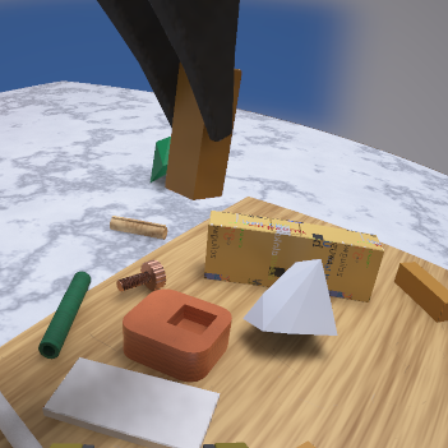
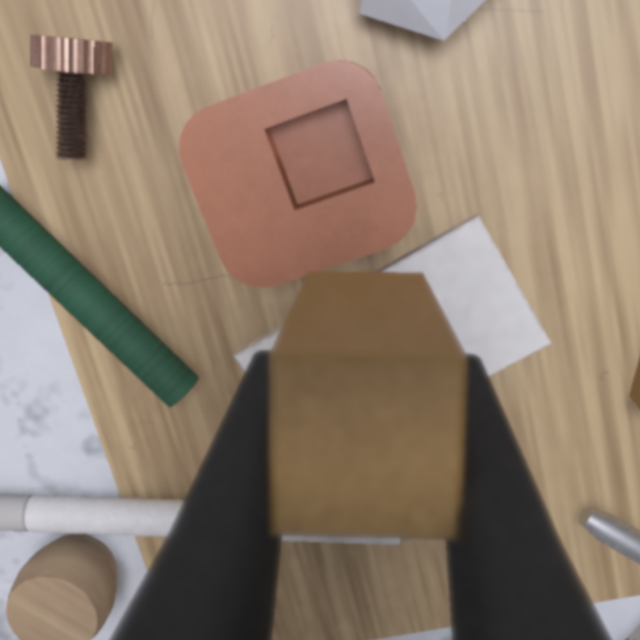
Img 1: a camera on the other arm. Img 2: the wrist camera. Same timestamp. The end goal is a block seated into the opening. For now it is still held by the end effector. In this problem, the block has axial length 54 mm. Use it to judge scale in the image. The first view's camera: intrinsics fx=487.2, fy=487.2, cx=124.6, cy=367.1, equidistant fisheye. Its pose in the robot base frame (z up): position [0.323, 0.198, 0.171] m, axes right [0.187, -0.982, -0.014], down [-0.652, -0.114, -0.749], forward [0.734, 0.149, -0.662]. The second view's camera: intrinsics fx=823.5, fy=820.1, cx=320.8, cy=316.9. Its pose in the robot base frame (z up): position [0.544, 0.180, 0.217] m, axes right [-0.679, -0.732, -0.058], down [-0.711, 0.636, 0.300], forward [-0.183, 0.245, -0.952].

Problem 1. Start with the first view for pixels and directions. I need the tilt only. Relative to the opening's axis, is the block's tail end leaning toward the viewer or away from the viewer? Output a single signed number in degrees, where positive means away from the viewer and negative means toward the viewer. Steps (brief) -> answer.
If it were straight, the block would be seen about 69° from end-on
It's seen about 74° from end-on
Its tail end leans 74 - 69 = 5° away from the viewer, so its tip points toward the viewer
=> +5

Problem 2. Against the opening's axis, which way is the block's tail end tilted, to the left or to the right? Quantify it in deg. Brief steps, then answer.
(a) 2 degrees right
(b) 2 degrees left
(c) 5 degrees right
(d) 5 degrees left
Tip at (193, 192)
20 mm back along its center line: (200, 146)
If it were straight, that would be at (195, 146)
The difference has a component of 4.3 px to the right
At about 2.52 px/mm, that's 4.3 / 2.52 = 1.7 mm
Its tail end leans asin(1.7 / 20) = 5° that way, so its tip points to the left
=> c

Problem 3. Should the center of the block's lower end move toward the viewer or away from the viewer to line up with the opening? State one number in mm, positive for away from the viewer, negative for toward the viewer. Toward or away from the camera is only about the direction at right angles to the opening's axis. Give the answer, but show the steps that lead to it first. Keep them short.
Tip at (193, 192), opening at (192, 319)
Gap along the axis ≈ 78.6 mm
Pushed straight in, it lands at (183, 341)
Its miss has a component of 23.1 px toward the viewer
Scale that way ≈ 1.16 px/mm
Offset = 23.1 / 1.16 = 19.9 mm
=> +19.9

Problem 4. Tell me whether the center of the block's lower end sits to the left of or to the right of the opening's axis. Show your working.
Tip at (193, 192), opening at (192, 319)
Gap along the axis ≈ 78.6 mm
Pushed straight in, it lands at (183, 341)
Its miss has a component of 7.2 px to the left
Scale that way ≈ 1.93 px/mm
Offset = 7.2 / 1.93 = 3.7 mm
=> Left

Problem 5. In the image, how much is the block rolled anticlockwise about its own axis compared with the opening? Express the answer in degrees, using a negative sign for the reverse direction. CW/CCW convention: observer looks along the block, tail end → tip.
-20
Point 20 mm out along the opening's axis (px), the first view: (195, 287)
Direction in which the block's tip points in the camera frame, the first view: [-0.08, 0.79, 0.61]
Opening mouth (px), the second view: (319, 155)
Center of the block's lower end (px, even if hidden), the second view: (364, 326)
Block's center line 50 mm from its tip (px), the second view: (366, 435)
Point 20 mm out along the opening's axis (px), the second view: (314, 166)
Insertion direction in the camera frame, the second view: [0.06, -0.30, 0.95]
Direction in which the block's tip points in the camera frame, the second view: [0.05, -0.19, 0.98]
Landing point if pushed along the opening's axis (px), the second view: (367, 225)

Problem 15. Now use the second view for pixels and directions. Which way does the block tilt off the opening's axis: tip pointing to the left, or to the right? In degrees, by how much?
0 degrees

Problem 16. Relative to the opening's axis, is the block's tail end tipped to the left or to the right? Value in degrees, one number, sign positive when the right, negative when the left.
0
